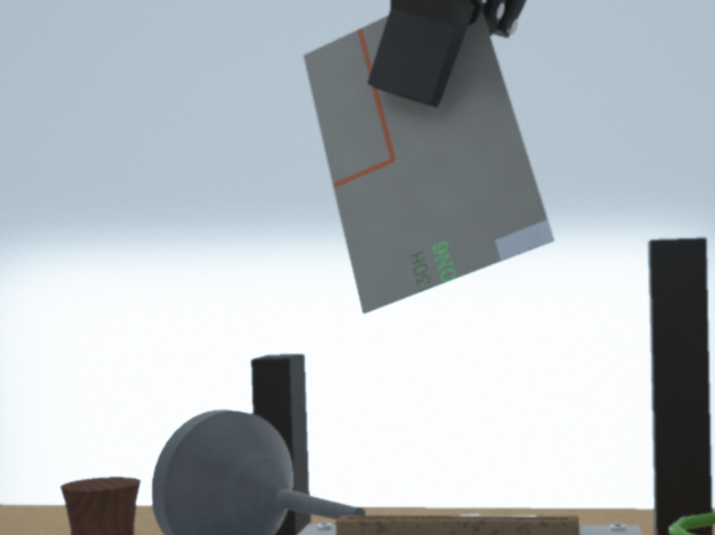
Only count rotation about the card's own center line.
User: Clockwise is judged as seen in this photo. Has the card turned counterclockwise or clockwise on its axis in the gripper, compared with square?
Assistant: Clockwise

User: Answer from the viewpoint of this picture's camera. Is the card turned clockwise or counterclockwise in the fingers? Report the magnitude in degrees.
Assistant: Clockwise, 2.2°

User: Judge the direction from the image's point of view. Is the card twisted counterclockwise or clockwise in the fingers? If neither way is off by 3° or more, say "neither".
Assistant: neither
